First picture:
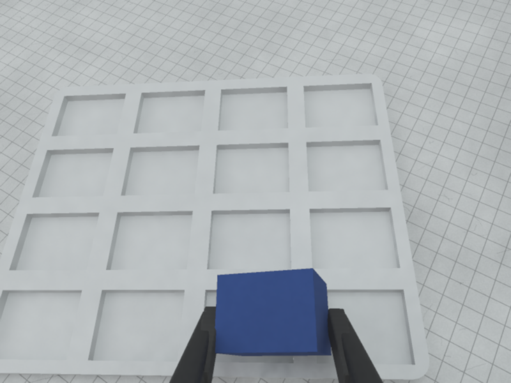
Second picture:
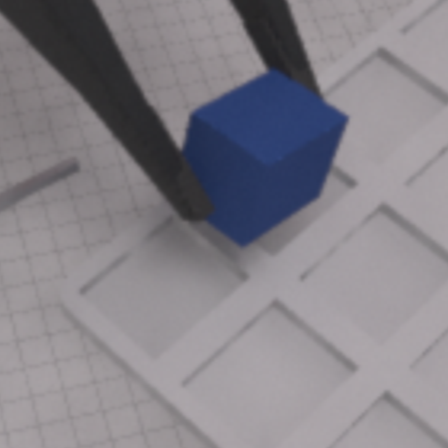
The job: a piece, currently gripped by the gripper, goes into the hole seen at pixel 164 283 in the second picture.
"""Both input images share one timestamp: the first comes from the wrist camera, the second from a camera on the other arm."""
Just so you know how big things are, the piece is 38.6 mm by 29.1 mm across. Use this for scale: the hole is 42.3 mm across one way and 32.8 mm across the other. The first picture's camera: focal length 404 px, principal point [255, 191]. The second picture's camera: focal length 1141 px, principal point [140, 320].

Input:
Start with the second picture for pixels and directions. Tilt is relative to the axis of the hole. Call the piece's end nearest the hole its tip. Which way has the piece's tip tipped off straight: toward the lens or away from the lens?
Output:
Toward the lens, by 14°.
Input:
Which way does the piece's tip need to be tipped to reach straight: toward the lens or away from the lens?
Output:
Away from the lens, by 14°.
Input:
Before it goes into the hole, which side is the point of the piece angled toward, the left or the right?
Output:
It's angled toward the left.
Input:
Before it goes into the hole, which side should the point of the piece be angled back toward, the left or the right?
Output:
It should be angled back toward the right.
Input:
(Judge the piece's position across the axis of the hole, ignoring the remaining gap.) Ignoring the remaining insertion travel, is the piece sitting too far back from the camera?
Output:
Yes.
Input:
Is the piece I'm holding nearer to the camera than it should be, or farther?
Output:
It's farther than it should be.
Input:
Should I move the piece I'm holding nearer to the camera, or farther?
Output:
I should move it nearer.
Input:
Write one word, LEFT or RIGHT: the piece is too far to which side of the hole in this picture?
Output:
RIGHT
